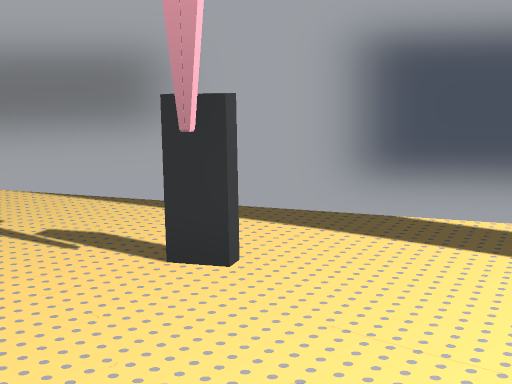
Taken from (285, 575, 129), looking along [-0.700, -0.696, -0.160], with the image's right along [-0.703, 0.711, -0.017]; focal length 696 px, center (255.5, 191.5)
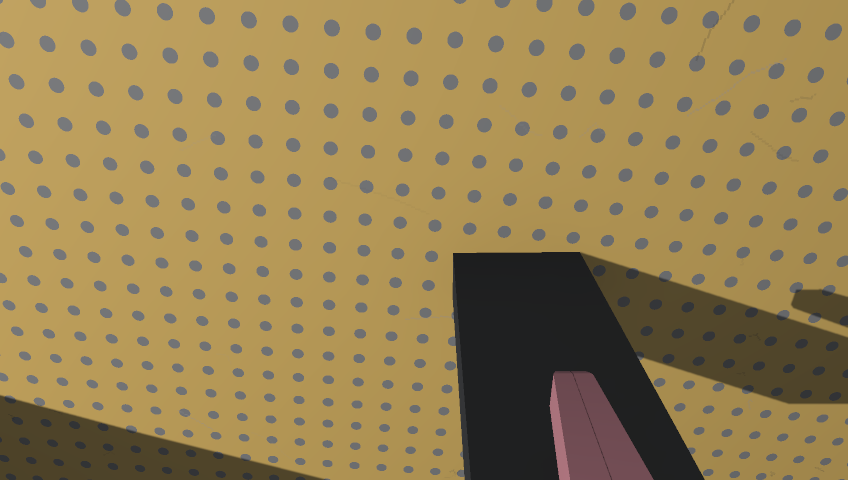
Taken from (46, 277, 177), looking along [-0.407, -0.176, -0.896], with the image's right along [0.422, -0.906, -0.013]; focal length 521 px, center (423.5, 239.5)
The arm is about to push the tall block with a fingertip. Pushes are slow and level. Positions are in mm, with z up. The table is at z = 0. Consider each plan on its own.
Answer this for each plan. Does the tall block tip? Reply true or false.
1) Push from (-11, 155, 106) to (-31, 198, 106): true
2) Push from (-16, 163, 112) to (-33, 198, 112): true
